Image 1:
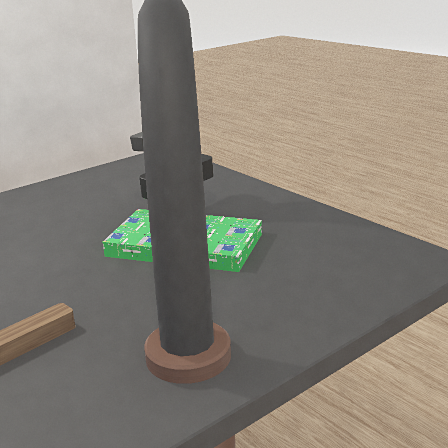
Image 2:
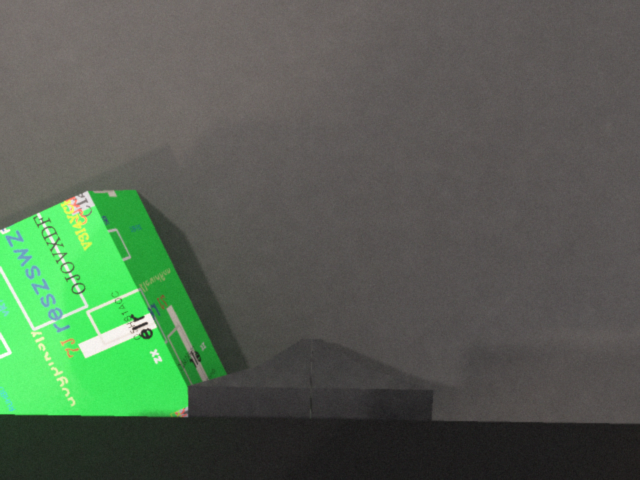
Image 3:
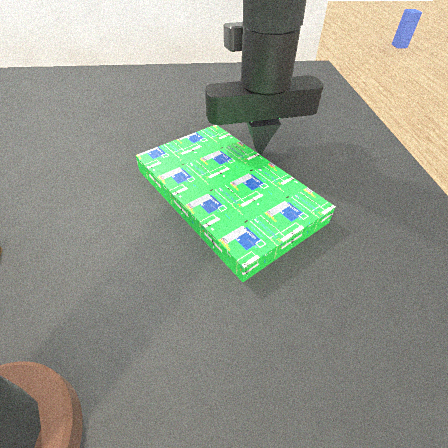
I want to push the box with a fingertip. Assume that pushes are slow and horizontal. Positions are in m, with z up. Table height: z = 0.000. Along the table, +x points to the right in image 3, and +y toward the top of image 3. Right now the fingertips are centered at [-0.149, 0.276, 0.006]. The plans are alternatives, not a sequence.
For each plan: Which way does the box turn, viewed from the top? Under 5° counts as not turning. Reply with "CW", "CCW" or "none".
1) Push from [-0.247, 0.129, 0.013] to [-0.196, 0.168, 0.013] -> CCW
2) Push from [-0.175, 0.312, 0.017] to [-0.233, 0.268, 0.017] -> CCW
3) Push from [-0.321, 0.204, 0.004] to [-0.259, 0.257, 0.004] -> CW
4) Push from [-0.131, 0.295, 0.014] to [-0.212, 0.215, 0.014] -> CCW
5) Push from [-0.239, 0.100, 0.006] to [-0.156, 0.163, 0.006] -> CCW
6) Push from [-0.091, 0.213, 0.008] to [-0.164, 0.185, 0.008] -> CW
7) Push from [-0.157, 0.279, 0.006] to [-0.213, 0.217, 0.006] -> CCW
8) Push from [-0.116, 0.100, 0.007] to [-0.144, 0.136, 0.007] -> none
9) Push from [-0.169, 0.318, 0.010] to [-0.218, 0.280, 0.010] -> CCW
